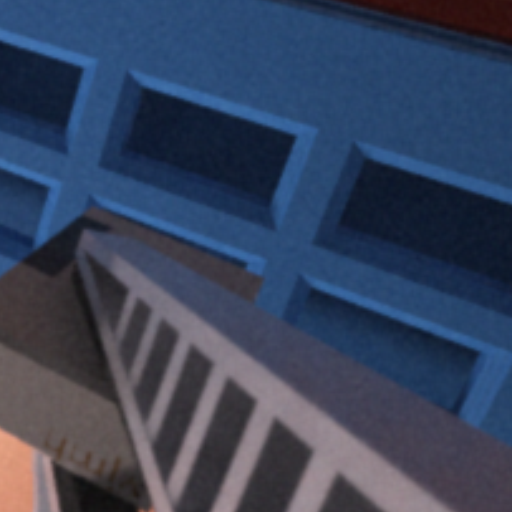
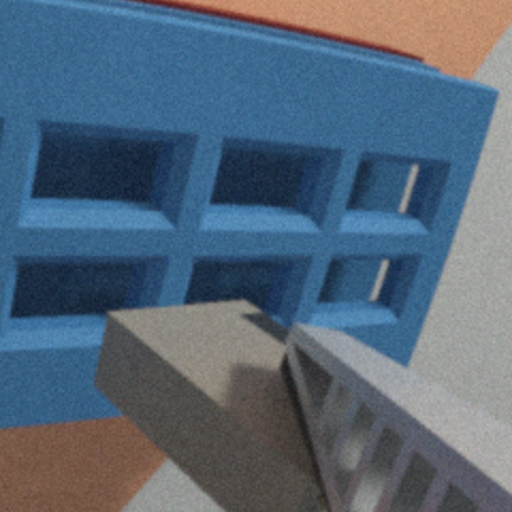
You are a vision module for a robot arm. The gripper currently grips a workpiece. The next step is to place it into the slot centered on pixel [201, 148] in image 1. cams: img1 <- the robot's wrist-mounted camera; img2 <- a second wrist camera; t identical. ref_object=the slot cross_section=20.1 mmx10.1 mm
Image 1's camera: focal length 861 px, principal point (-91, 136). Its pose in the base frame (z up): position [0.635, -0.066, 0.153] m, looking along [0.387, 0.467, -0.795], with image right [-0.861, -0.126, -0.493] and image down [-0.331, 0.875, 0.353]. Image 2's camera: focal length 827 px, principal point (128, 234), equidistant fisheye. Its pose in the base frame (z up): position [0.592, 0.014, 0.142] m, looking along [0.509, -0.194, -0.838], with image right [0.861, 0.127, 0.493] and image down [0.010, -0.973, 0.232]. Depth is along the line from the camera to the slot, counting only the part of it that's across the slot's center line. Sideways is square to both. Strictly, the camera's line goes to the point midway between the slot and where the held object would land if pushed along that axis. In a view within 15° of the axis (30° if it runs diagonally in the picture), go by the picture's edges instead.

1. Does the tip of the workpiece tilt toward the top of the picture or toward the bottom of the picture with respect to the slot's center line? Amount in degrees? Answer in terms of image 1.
1 degree up

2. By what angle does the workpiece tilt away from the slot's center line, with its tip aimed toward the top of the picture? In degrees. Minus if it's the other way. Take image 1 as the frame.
1

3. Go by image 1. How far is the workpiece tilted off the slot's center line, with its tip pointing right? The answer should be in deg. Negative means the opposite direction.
4

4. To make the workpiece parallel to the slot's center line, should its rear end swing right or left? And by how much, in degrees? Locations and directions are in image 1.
4 degrees right

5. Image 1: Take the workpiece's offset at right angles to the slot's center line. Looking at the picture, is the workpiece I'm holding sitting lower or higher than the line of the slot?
lower

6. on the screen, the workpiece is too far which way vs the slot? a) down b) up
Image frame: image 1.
a

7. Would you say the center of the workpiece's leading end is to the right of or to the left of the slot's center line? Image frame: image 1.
right

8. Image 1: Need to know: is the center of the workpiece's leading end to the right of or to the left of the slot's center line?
right
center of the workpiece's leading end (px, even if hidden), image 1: (164, 273)
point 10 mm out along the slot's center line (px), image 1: (186, 167)
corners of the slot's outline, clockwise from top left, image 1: (137, 87), (296, 138), (267, 212), (115, 158)
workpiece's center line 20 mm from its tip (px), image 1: (98, 350)
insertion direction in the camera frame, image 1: [0.47, -0.20, 0.86]
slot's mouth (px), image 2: (85, 302)
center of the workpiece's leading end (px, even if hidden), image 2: (168, 338)
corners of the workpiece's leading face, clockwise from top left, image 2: (109, 314), (233, 303), (219, 357), (96, 374)
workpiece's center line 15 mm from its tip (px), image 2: (255, 406)
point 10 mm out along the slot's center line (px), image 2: (118, 338)
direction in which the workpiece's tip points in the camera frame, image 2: [-0.53, -0.36, 0.77]
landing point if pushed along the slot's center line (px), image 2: (77, 250)
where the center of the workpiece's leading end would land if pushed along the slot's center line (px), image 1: (203, 211)
